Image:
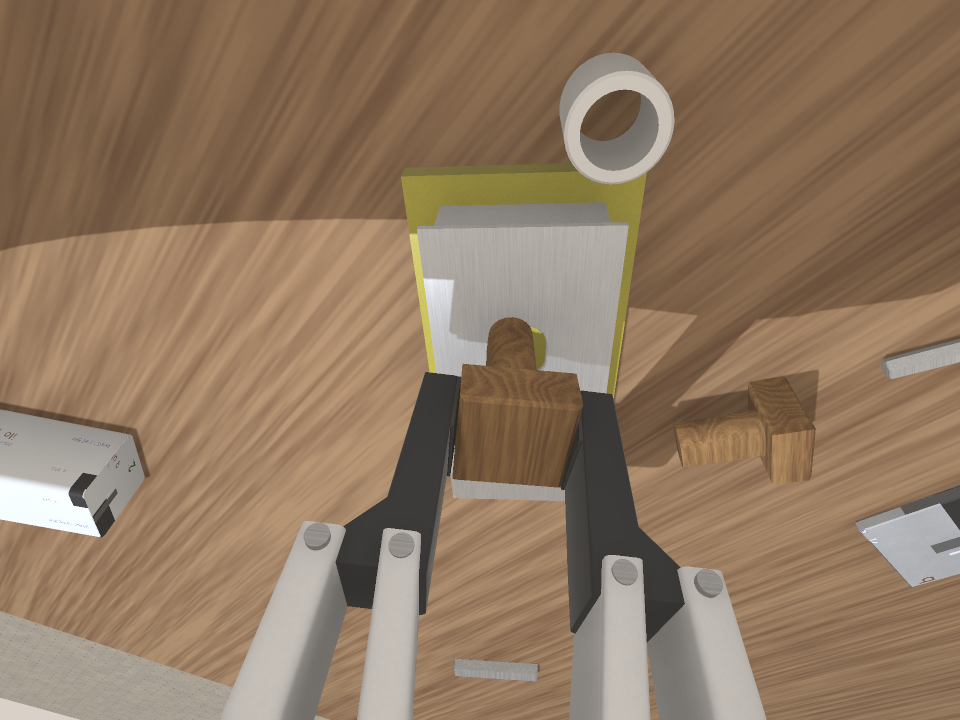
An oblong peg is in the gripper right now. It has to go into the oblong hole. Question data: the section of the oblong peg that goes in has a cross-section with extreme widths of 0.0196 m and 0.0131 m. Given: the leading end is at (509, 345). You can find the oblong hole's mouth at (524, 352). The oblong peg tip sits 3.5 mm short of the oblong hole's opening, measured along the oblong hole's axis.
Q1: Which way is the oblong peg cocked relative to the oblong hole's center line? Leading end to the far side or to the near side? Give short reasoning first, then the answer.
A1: Leading end at (509, 345)
30 mm back along its center line: (512, 411)
If it were straight, that would be at (505, 415)
The difference has a component of 4.7 px to the near side
At about 2.8 px/mm, that's 4.7 / 2.8 = 1.7 mm
Its tail end leans asin(1.7 / 30) = 3° that way, so its leading end points to the far side
=> Far side

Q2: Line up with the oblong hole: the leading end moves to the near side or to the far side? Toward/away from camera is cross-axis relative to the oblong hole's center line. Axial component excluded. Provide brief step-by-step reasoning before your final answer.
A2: Leading end at (509, 345), oblong hole at (524, 352)
Gap along the axis ≈ 3.5 mm
Pushed straight in, it lands at (509, 338)
Its miss has a component of 14.1 px to the near side
Scale that way ≈ 2.58 px/mm
Offset = 14.1 / 2.58 = 5.5 mm
=> Far side

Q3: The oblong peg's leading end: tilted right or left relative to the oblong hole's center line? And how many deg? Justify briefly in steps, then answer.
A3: Leading end at (509, 345)
30 mm back along its center line: (512, 411)
If it were straight, that would be at (505, 415)
The difference has a component of 6.3 px right
At about 3.92 px/mm, that's 6.3 / 3.92 = 1.6 mm
Its tail end leans asin(1.6 / 30) = 3° that way, so its leading end points left
=> Left, 3°

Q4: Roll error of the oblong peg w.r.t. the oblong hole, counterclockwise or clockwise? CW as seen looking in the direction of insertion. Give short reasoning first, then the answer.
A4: Across its leading end, its midline runs from (487, 343) to (530, 347)
Matched to the oblong hole, that would run from (487, 345) to (530, 344)
So it's rolled about 8° clockwise
=> Clockwise

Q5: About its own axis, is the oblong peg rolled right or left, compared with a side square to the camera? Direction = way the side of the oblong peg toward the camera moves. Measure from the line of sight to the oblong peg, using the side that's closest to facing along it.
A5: Right

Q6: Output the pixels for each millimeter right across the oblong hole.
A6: 3.2

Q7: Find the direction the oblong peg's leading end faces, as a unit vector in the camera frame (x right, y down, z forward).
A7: [0.02, -0.58, 0.81]

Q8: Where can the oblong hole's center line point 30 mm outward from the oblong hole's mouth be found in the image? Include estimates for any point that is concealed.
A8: (523, 421)

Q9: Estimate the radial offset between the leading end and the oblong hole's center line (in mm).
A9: 7.2 mm
